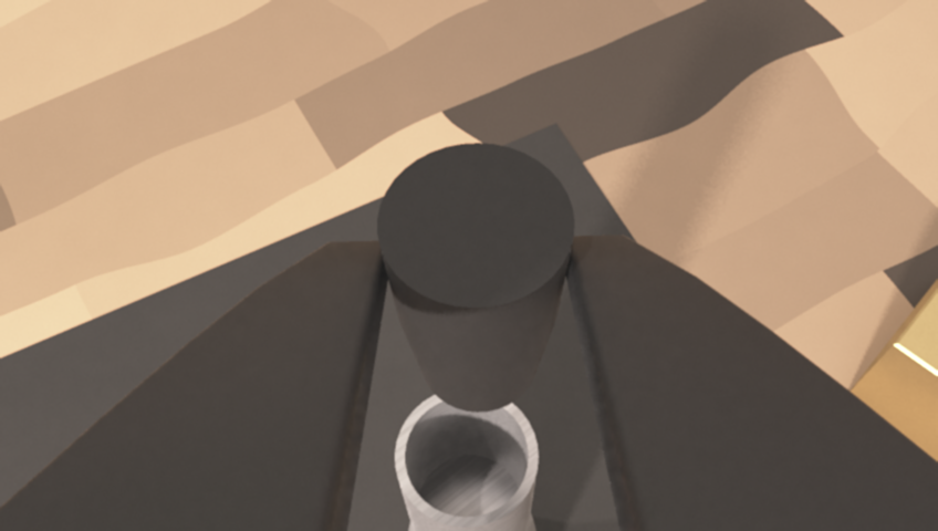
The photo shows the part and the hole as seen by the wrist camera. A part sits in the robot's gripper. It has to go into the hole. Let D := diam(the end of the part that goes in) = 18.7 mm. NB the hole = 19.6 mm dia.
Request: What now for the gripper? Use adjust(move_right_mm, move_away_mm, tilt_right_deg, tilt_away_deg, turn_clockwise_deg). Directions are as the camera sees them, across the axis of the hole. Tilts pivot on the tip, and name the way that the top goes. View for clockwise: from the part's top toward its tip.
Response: adjust(-2.3, -2.3, 0, -2, 0)
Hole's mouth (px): (466, 454)
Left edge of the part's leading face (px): (420, 359)
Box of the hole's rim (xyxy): [404, 396, 528, 516]
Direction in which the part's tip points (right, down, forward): [0.02, 0.52, 0.86]
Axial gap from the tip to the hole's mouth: 33.5 mm
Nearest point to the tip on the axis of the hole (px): (461, 375)
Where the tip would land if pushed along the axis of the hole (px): (480, 439)
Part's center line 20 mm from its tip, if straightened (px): (477, 285)
